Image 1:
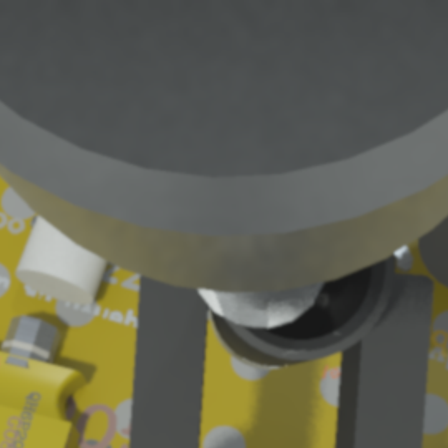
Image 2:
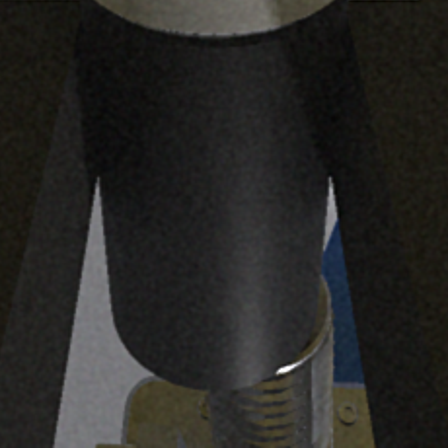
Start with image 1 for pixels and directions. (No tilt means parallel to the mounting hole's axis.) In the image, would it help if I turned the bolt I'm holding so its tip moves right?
No

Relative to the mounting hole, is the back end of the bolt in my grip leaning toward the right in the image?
No

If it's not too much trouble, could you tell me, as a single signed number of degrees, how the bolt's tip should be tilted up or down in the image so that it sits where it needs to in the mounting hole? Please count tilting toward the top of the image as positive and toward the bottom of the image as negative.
+6°

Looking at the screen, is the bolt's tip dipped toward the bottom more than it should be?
Yes

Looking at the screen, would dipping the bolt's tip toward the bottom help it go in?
No

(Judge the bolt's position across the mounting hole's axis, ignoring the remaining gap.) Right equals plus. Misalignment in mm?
-6.3 mm

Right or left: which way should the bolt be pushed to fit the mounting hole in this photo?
It should be pushed to the right.
